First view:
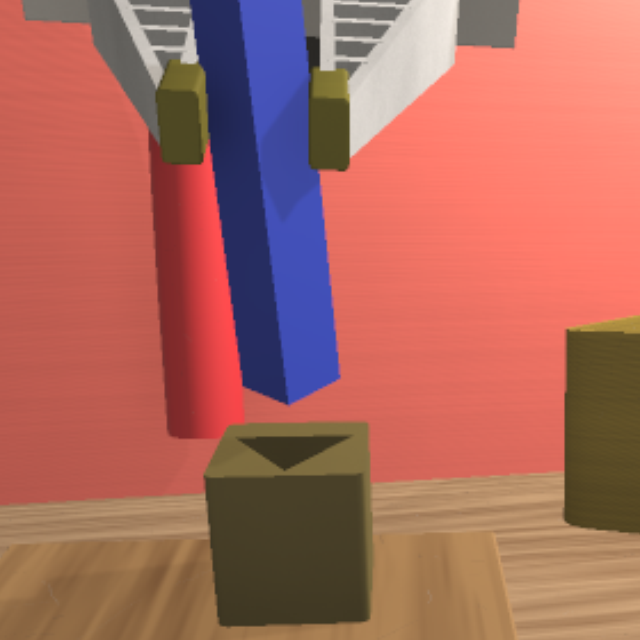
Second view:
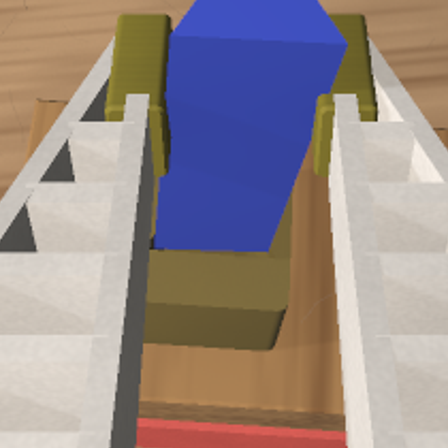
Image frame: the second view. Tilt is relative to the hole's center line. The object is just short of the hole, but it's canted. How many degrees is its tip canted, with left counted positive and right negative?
+3.0°
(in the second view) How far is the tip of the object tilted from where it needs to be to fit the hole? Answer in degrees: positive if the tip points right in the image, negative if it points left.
-3.0°
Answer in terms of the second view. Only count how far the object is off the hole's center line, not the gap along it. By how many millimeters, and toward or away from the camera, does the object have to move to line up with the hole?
4.6 mm away from the camera.
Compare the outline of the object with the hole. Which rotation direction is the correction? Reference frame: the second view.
Clockwise
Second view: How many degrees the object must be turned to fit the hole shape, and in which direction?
3.2° clockwise
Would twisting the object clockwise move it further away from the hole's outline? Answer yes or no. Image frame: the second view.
No
